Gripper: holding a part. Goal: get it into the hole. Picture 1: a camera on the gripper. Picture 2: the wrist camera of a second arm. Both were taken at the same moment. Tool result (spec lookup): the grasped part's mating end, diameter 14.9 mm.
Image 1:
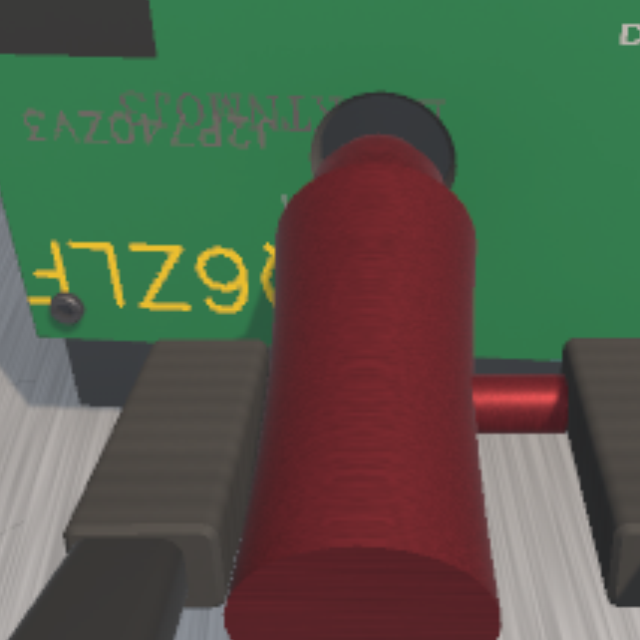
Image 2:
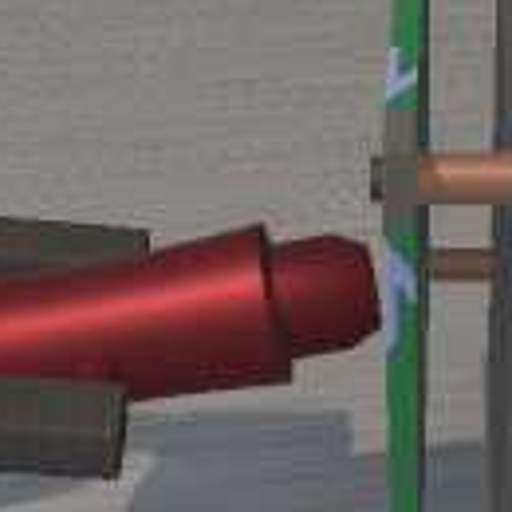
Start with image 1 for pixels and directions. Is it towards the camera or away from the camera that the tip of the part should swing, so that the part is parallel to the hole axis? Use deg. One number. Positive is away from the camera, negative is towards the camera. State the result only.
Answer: 8.1
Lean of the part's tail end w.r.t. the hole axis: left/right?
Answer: right
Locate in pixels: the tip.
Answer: [378, 175]
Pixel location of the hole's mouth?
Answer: [383, 162]
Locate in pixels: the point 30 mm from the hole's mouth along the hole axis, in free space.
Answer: [350, 305]
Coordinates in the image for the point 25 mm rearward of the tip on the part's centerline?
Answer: [373, 329]
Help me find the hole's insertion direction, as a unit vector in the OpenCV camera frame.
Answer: [0.08, -0.61, 0.79]
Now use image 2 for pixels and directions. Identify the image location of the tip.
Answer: [374, 285]
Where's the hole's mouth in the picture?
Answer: [400, 286]
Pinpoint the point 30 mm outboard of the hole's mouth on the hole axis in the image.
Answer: [165, 286]
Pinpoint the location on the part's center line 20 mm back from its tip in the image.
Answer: [220, 313]
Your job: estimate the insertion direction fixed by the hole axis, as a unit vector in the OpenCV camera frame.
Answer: [1.00, 0.01, -0.06]
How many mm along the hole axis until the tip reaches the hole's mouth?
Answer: 3.3 mm
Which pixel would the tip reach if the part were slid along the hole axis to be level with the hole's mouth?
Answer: [400, 285]
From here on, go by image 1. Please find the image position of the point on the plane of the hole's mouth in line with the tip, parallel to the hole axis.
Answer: [381, 162]
